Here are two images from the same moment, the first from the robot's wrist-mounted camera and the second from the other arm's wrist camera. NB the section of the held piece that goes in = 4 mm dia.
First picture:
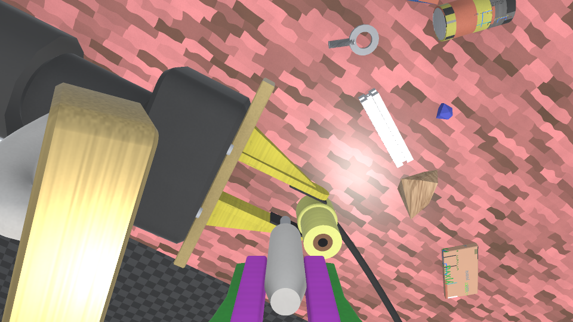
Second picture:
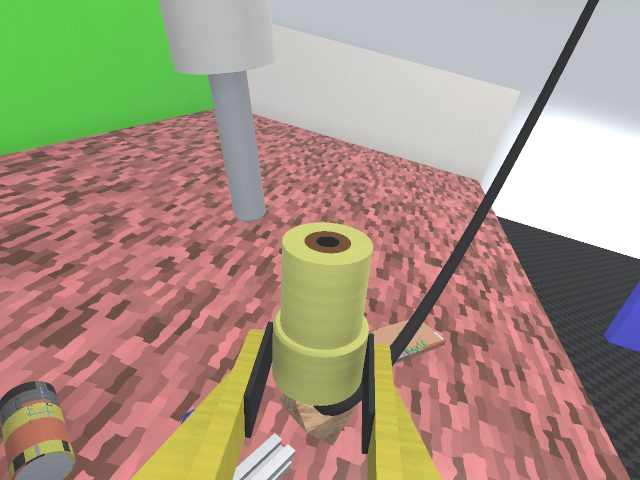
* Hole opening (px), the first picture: [322, 242]
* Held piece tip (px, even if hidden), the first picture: [285, 220]
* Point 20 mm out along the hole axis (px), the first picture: [329, 269]
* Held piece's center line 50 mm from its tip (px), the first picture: [285, 288]
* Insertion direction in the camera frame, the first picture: [-0.03, -0.29, 0.96]
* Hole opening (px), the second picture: [327, 241]
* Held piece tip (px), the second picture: [250, 216]
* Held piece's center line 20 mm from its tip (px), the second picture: [222, 42]
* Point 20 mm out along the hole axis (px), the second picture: [336, 136]
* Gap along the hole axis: 14.9 mm
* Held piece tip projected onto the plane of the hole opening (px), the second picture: [252, 312]
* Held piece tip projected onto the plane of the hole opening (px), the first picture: [284, 204]
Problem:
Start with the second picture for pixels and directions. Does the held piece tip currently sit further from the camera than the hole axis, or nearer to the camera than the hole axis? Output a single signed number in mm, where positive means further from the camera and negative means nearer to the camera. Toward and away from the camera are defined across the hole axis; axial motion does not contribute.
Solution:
-22.5
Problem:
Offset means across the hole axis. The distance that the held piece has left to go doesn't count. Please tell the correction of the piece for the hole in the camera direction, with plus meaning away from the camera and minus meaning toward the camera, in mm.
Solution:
+22.5 mm
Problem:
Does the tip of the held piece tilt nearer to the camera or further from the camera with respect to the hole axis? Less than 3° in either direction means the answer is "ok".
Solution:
Further
